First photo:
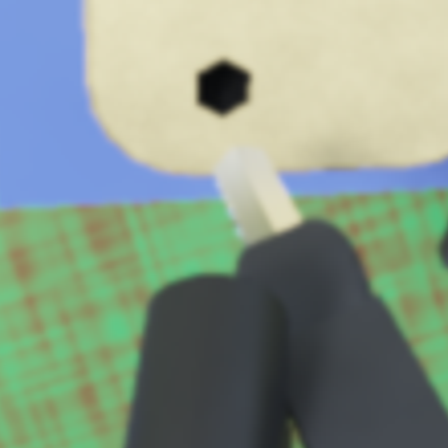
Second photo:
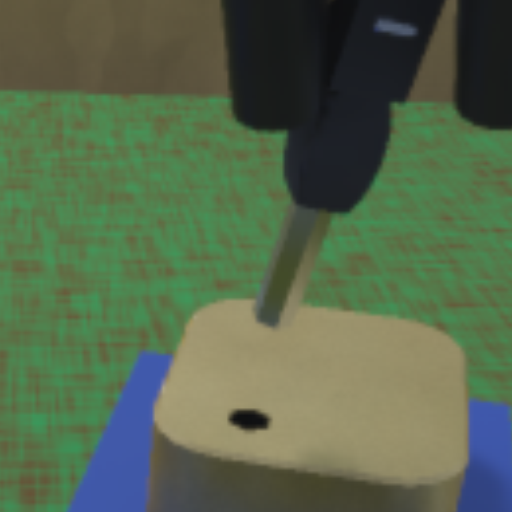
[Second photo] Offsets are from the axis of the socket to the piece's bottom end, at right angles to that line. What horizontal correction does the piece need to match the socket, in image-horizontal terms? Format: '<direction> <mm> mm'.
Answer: left 1.2 mm

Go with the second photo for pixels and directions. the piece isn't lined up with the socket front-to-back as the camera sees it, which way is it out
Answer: forward, toward the camera

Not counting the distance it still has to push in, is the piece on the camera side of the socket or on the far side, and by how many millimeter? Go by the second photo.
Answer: On the camera side, 1.4 mm.

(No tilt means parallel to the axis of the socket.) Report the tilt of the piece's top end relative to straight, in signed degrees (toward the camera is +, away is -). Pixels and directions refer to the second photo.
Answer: +3°

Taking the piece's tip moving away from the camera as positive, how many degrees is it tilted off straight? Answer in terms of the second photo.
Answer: 3°

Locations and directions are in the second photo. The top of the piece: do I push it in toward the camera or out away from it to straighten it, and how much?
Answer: Out away from the camera, 3 degrees

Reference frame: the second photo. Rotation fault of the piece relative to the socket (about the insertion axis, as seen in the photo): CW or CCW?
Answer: CCW

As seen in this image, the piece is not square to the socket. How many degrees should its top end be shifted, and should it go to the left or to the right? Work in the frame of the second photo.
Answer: 11 degrees, to the left
